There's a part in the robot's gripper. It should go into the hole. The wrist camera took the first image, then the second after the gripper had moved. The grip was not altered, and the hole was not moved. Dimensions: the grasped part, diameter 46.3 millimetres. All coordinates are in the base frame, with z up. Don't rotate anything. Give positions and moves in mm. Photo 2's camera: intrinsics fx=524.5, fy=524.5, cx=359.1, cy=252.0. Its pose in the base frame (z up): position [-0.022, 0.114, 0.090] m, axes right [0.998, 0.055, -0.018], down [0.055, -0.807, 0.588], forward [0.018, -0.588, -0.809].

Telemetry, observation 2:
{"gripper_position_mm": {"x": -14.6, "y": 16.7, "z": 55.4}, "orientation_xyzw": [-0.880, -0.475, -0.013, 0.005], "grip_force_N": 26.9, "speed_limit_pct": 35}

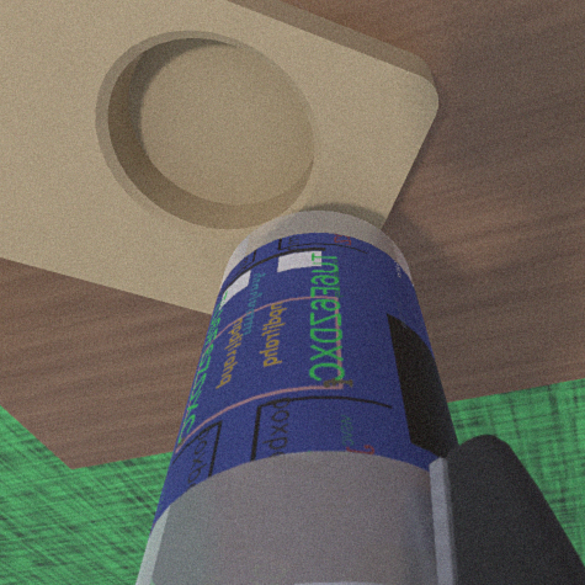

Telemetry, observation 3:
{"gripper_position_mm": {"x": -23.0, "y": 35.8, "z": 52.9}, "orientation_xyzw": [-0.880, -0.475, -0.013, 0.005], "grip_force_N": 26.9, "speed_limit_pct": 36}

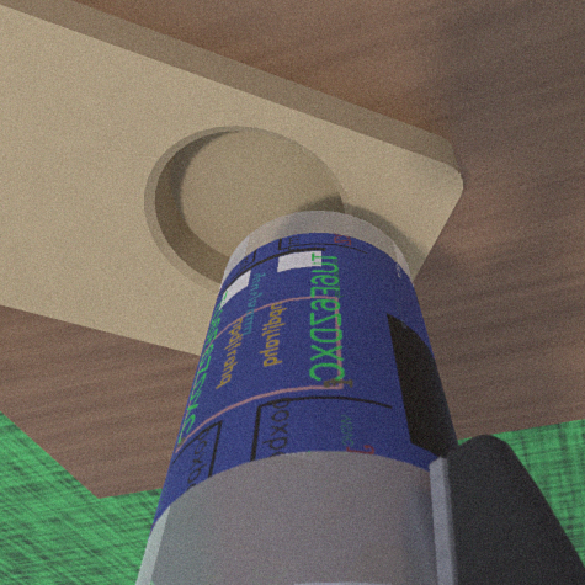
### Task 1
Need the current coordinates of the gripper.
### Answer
{"x": -23.0, "y": 35.8, "z": 52.9}

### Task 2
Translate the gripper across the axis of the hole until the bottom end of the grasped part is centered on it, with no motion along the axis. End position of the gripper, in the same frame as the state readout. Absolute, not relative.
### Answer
{"x": -41.5, "y": 46.9, "z": 52.9}

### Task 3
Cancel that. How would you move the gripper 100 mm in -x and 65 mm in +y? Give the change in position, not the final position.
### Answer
{"x": -100.0, "y": 65.0, "z": 0.0}
